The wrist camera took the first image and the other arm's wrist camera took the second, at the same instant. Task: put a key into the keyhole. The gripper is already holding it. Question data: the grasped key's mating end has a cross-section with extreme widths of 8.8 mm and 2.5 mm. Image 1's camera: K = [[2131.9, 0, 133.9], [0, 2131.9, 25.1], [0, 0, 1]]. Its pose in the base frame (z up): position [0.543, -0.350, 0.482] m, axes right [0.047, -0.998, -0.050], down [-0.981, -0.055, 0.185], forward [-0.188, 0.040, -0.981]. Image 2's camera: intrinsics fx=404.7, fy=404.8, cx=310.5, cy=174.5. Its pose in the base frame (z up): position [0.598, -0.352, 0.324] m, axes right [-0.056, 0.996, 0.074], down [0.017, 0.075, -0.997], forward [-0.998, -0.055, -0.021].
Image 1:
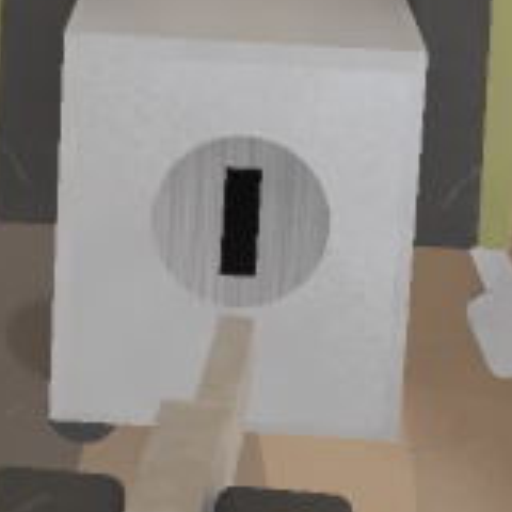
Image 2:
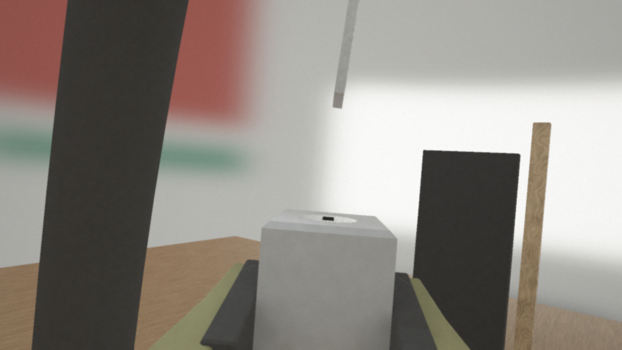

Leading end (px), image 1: (236, 362)
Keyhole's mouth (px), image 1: (240, 222)
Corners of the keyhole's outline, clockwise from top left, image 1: (225, 166), (262, 168), (255, 277), (219, 275)
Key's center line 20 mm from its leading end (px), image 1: (207, 475)
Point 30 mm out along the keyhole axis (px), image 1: (240, 347)
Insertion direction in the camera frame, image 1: [0.05, -0.20, 0.98]
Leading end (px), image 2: (337, 107)
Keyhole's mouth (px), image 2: (328, 218)
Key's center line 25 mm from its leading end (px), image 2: (352, 11)
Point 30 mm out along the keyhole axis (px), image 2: (336, 102)
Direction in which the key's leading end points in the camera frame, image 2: [-0.16, 0.99, 0.01]
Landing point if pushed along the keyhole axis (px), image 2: (329, 218)
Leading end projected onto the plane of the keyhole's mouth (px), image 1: (237, 239)
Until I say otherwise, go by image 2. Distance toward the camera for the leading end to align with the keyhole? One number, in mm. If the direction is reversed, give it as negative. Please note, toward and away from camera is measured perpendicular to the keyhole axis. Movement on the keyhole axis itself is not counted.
1.5
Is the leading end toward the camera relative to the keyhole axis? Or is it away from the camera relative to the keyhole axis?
Away
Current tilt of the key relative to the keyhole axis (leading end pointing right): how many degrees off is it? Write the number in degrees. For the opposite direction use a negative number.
-4.8
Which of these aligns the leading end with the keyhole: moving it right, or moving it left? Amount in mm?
Left, 0.2 mm
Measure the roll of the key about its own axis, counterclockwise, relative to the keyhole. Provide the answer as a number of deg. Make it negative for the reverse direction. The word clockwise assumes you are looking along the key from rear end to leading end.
-1.4
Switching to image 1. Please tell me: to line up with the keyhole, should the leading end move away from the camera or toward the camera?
Toward
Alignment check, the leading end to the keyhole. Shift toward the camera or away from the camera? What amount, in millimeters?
Toward, 1.5 mm
